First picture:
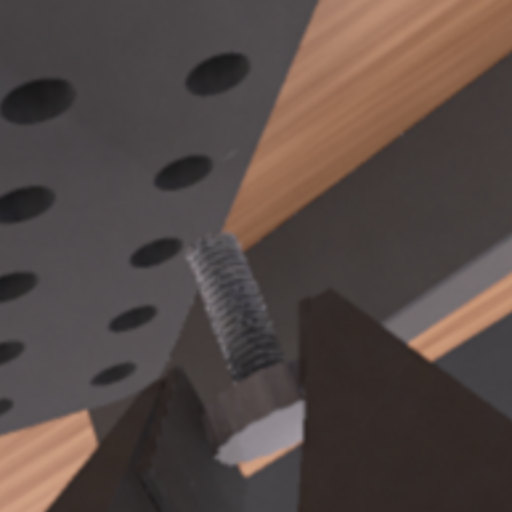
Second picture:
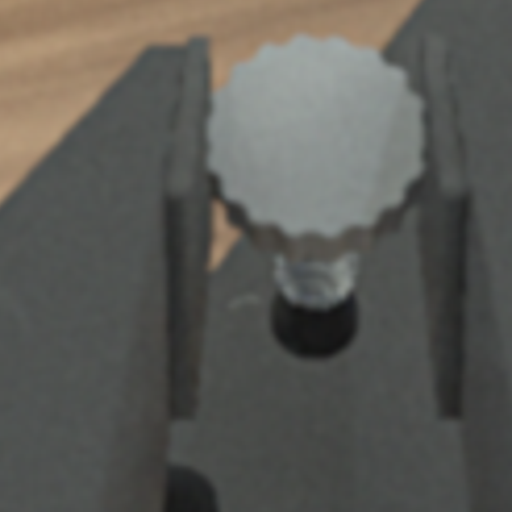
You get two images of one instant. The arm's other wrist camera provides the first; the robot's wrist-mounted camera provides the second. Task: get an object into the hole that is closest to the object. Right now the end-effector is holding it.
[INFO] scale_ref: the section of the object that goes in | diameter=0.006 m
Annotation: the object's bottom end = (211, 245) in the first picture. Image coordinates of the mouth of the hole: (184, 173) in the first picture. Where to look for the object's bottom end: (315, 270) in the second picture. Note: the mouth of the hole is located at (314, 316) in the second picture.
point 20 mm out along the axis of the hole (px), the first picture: (244, 326)
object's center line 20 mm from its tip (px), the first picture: (276, 413)
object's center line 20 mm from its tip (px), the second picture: (315, 145)
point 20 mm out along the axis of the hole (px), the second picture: (314, 203)
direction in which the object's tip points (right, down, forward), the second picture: [0.00, 0.56, 0.83]
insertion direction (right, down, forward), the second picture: [0.00, 0.57, 0.82]
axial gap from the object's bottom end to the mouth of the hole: 10.1 mm
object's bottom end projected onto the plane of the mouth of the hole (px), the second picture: (315, 323)
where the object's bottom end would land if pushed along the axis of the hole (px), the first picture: (181, 171)
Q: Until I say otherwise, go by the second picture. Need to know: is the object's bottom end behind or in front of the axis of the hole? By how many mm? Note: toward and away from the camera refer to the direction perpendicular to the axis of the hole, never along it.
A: in front, 0.6 mm
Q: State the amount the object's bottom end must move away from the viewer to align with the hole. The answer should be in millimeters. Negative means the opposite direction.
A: 0.6
